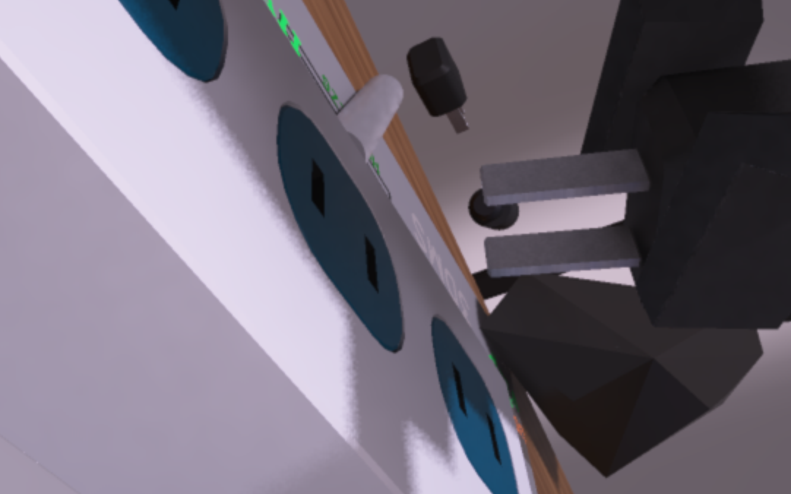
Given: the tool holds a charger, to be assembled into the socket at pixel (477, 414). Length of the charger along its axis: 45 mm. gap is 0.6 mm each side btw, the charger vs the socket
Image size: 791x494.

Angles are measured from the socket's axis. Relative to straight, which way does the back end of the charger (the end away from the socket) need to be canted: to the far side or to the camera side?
Camera side
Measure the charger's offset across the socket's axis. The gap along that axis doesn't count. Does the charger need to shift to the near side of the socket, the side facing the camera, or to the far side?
far
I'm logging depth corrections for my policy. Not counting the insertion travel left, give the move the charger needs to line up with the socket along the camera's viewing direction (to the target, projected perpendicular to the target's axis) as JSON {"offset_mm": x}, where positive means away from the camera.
{"offset_mm": 5.9}
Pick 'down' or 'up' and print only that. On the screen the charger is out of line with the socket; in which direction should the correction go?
down
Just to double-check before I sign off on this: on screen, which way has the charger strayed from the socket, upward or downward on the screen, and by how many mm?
Upward, 23.7 mm
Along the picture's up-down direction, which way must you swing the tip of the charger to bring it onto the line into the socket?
Downward
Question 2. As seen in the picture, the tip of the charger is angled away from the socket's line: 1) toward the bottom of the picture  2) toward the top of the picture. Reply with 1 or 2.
2
